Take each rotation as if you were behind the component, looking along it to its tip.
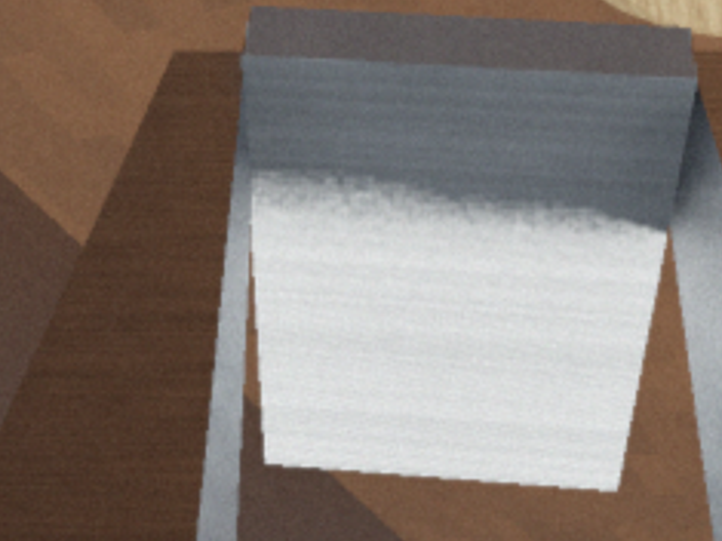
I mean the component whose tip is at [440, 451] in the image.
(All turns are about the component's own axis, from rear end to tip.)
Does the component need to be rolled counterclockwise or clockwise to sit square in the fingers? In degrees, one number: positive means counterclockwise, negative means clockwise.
+4.2

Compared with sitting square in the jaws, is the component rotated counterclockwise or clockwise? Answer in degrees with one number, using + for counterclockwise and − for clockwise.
-4.2

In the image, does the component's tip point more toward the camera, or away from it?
Away
